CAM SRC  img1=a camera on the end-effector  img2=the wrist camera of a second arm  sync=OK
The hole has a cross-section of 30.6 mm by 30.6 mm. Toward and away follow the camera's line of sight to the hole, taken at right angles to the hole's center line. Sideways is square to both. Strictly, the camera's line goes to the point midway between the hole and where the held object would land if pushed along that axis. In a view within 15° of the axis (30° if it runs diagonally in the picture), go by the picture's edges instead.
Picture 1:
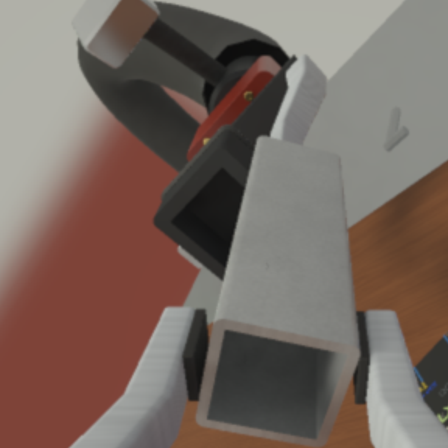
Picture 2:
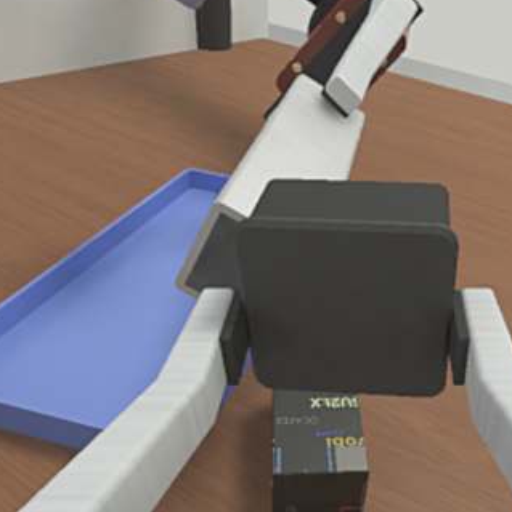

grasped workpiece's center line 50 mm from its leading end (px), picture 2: [285, 192]
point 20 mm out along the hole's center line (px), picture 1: [219, 246]
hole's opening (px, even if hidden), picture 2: [357, 261]
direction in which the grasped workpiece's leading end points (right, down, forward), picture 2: [-0.08, 0.61, -0.79]

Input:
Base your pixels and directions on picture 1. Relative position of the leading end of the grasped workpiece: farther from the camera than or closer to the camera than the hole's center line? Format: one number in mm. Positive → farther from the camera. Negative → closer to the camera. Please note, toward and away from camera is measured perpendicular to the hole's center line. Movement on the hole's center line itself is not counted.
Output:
-20.8

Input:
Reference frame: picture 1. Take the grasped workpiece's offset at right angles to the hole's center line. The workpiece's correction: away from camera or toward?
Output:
Away from the camera.

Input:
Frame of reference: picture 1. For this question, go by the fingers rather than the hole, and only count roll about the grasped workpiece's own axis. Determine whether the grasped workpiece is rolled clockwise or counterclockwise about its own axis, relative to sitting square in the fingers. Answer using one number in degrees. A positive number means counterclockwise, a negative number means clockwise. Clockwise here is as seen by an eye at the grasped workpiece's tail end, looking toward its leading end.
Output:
-13
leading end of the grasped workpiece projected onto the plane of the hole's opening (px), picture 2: [244, 278]
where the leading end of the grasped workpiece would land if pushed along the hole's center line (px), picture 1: [291, 183]
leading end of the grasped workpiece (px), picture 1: [290, 185]
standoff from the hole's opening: 2.1 mm

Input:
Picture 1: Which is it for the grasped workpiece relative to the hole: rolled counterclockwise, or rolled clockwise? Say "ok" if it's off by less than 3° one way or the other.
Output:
counterclockwise

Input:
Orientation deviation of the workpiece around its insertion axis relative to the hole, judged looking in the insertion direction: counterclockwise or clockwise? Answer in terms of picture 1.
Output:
counterclockwise
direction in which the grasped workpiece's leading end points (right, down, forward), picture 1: [0.02, -0.60, 0.80]
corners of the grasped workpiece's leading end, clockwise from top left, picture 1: [258, 134], [342, 155], [320, 231], [242, 213]
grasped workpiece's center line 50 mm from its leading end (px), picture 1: [285, 249]
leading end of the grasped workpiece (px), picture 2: [246, 274]
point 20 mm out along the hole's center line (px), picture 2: [365, 223]
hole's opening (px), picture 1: [226, 222]
